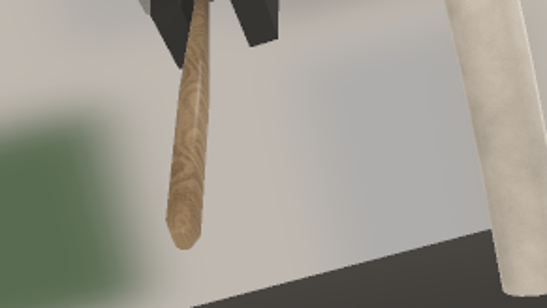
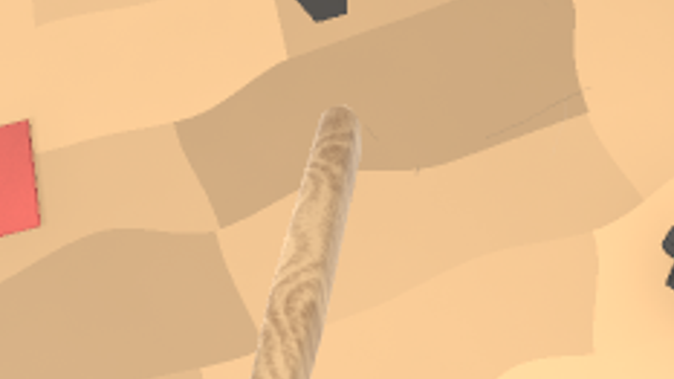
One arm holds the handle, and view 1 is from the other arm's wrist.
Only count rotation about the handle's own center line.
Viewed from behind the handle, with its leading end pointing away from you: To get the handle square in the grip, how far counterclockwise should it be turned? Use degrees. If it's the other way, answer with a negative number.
-8
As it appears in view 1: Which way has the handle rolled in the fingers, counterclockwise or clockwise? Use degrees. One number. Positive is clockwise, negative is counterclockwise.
8
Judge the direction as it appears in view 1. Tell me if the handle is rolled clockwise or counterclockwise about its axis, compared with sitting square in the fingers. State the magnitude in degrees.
8 deg clockwise
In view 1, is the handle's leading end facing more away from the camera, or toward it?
toward
